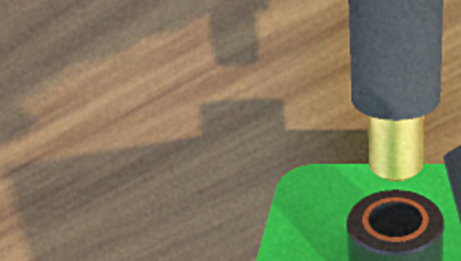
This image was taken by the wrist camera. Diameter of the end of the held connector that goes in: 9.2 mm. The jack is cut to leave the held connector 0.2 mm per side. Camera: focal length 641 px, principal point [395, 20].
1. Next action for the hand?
It's lined up and straight, so slide it straight in.
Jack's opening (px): [395, 218]
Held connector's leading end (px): [396, 169]
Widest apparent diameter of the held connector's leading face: 37 px
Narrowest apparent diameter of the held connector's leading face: 22 px
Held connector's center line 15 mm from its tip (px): [396, 91]
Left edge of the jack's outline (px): [368, 218]
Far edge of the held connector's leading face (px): [396, 158]
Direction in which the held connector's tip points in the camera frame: [0.00, 0.93, 0.38]
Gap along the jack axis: 10.3 mm
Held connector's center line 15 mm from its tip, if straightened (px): [396, 91]
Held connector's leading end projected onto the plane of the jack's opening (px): [396, 218]
